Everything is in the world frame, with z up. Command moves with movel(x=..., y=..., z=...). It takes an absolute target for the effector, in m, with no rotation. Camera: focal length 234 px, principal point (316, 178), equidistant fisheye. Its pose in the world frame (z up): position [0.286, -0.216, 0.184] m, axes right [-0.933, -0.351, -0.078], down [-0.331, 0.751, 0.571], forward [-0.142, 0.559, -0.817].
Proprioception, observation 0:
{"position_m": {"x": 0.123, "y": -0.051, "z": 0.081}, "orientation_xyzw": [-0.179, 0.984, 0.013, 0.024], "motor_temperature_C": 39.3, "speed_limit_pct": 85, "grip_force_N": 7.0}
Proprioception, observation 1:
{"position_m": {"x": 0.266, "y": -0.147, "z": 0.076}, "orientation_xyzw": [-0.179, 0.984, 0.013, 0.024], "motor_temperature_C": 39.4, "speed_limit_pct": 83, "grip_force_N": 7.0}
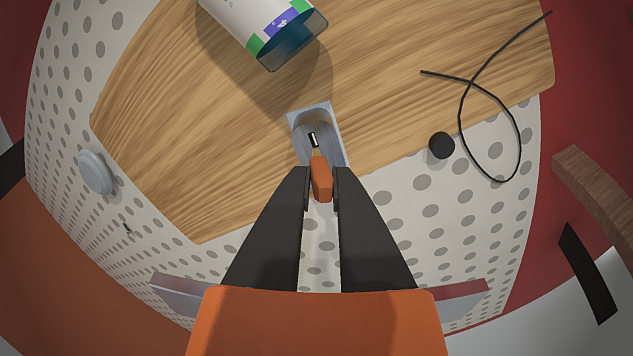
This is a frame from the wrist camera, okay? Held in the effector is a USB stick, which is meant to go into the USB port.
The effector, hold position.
movel(x=0.266, y=-0.147, z=0.076)
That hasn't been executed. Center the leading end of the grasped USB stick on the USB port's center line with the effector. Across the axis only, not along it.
movel(x=0.268, y=-0.148, z=0.076)
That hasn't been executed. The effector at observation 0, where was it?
{"x": 0.123, "y": -0.051, "z": 0.081}
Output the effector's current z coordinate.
0.076
